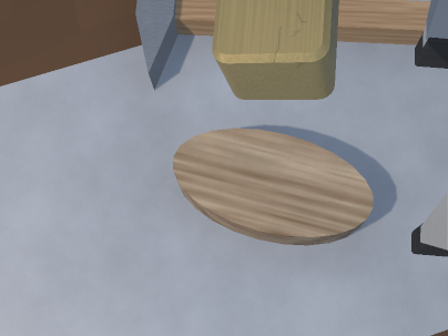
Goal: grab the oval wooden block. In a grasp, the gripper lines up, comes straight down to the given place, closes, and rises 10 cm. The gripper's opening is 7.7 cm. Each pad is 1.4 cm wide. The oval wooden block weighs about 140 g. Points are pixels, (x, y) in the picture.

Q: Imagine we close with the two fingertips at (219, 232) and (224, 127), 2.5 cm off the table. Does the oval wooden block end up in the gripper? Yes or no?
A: Yes
